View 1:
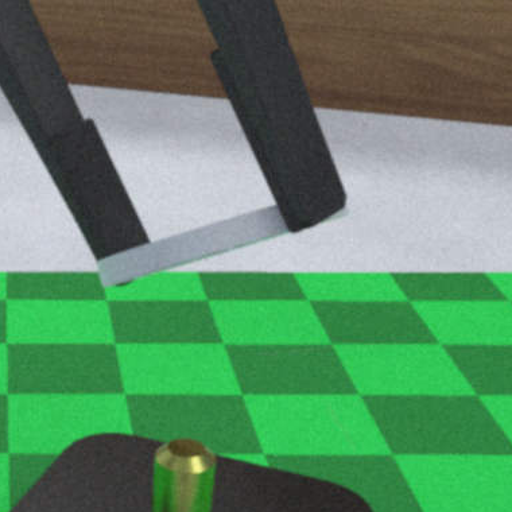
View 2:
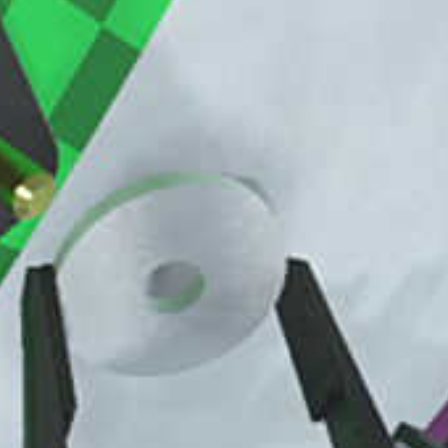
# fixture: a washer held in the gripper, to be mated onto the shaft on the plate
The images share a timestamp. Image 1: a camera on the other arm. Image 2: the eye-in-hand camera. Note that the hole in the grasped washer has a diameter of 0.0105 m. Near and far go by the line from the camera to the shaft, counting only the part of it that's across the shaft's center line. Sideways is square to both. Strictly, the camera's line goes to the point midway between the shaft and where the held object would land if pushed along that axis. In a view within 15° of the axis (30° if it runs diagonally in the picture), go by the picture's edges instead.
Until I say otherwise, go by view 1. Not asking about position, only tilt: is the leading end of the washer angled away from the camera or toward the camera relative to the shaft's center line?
Toward

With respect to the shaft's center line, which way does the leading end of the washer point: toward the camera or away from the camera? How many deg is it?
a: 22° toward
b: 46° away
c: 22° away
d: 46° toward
a

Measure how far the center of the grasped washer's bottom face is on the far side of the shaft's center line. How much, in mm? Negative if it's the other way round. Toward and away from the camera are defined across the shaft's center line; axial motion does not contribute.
3.6
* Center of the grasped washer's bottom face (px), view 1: (224, 252)
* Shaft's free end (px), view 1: (186, 447)
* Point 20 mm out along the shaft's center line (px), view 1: (195, 334)
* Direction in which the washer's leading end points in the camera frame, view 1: [0.29, 0.96, 0.03]
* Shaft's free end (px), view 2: (40, 201)
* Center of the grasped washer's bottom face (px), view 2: (166, 272)
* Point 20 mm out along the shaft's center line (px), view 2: (113, 257)
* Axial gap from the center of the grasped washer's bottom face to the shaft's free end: 32.2 mm
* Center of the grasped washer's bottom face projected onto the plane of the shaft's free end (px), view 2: (41, 179)
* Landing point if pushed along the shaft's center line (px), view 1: (207, 438)
